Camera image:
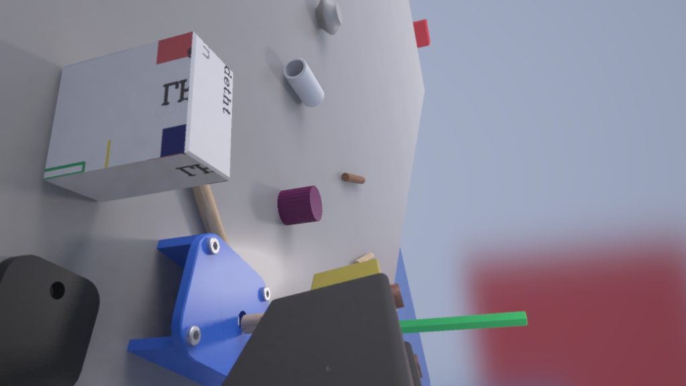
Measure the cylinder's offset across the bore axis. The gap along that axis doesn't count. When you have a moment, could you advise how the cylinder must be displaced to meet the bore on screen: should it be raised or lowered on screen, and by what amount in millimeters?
Raised, 1.3 mm
